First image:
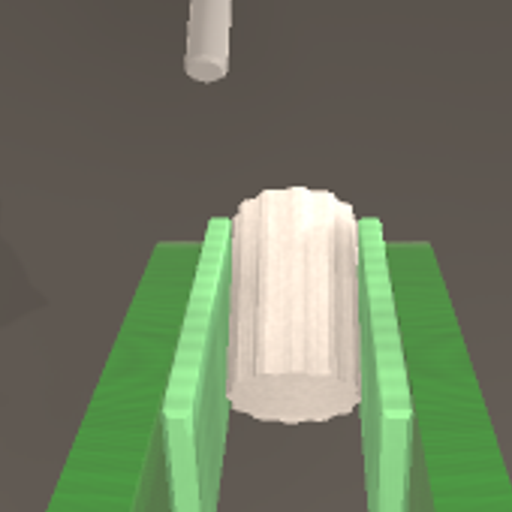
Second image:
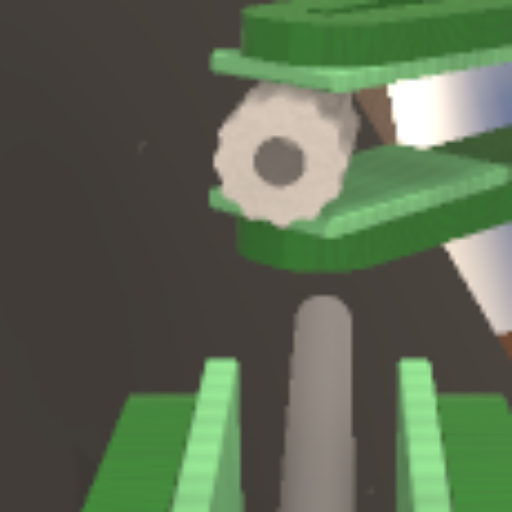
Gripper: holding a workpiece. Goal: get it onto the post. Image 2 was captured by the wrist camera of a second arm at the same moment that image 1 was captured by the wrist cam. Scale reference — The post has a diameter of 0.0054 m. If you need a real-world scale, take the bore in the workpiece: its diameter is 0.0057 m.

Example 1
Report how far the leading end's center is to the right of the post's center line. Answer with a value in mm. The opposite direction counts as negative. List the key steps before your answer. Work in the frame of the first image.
Leading end at [295, 221], post at [205, 72]
Gap along the axis ≈ 18.5 mm
Pushed straight on, it lands at [294, 96]
Its miss has a component of 89.0 px right
Scale that way ≈ 7.83 px/mm
Offset = 89.0 / 7.83 = 11.4 mm
=> 11.4
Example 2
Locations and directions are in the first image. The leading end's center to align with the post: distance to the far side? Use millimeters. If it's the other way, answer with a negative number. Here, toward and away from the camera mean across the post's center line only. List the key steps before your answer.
The first image: leading end at [295, 221], post at [205, 72]
The second image: leading end at [279, 161], post at [323, 318]
Let g be the gap along the axis, d the offset away from the first image's camera, and s the offset to the right in the first image
s ≈ 11.4 mm
In the first image it looks 17.0 mm out along the axis: 0.79 g + 0.61 d - 0.04 s = 17.0
In the second image it looks -5.4 mm across the axis (right is positive): -1.0 d - 0.07 s = -5.4
Solving: g = 18.5 mm, d = 4.6 mm
=> -4.6
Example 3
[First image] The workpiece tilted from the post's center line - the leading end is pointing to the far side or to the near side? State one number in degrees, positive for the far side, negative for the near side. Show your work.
If it were straight, the workpiece would be seen about 61° from end-on
It's seen about 57° from end-on
Its tail end leans 61 - 57 = 4° to the near side, so its leading end points to the far side
=> 4
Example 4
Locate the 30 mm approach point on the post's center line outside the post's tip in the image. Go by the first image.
[193, 290]
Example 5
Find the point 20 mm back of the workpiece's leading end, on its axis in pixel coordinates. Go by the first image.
[293, 376]
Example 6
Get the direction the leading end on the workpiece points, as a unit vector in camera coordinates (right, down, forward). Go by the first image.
[-0.01, -0.77, 0.63]
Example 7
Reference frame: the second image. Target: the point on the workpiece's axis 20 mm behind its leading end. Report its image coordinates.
[298, 124]
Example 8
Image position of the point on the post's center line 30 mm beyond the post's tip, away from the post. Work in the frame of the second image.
[326, 229]
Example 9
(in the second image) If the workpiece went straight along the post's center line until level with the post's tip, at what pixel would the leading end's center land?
[271, 209]
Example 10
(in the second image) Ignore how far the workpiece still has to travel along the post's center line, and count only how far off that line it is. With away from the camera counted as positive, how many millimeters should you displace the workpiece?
10.7 mm
